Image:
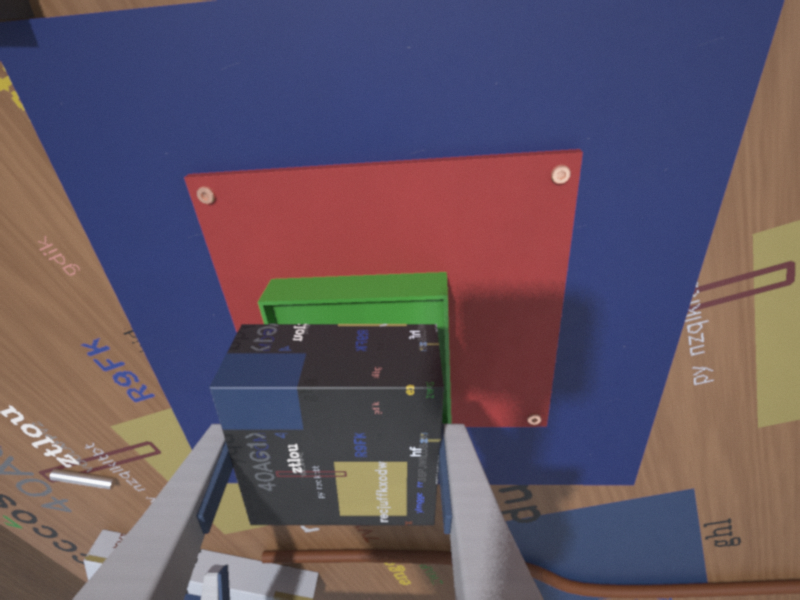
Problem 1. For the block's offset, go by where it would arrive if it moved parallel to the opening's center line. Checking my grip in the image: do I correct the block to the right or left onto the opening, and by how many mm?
Right, 3.9 mm
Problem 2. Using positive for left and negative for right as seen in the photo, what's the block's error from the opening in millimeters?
+3.9 mm
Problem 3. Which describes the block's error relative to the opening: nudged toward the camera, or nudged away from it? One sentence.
It's nudged toward the camera.
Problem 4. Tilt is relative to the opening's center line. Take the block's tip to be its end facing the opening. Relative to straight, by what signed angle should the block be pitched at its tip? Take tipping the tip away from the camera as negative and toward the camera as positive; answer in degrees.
+1.8°
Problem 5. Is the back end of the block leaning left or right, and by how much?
Right, 3.4°
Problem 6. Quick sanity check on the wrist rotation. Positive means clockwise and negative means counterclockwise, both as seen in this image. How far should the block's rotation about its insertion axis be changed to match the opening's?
-4.6°
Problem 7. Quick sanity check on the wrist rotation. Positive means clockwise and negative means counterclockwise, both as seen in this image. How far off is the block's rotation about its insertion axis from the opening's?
4.6°
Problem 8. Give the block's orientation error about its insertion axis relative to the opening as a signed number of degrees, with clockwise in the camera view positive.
4.6°
